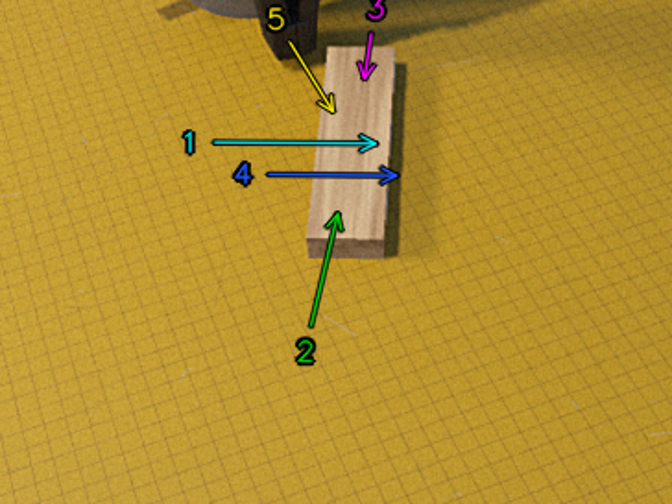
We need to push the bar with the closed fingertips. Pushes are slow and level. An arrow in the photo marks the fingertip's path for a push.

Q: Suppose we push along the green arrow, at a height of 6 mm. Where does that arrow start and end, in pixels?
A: From [310, 326] to [337, 214]

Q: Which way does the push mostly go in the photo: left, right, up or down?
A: up

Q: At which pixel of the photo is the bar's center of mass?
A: [354, 145]

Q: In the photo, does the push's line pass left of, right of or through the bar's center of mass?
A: Through it

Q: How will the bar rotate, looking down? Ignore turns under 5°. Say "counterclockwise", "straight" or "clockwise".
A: straight
